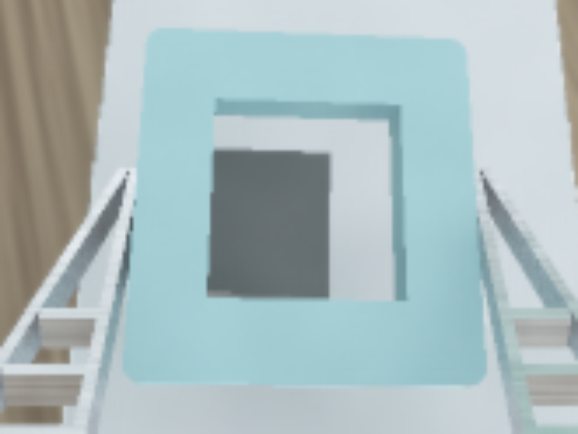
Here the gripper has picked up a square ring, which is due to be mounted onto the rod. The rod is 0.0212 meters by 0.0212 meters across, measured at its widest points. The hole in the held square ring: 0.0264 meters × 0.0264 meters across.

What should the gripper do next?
Tilt the square ring's upper end 3° left and 4° up in the image, pivoting on its bottom. Move the square ring 6 mm left. Then guide it straight on.
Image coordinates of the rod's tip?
x=259, y=219
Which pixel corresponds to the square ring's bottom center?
x=301, y=208
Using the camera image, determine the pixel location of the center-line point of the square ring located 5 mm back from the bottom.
x=304, y=202
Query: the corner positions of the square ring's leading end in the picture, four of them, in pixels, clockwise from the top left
x=149, y=47, x=451, y=58, x=470, y=387, x=125, y=384
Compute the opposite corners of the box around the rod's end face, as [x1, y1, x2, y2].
[182, 147, 330, 296]
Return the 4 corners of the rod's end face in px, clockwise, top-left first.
x=193, y=147, x=330, y=152, x=329, y=296, x=182, y=291
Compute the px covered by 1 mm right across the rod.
6.7
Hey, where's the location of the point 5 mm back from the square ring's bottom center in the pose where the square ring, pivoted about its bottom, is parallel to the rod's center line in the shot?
x=303, y=199
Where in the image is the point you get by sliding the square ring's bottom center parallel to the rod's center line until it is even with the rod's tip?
x=299, y=219
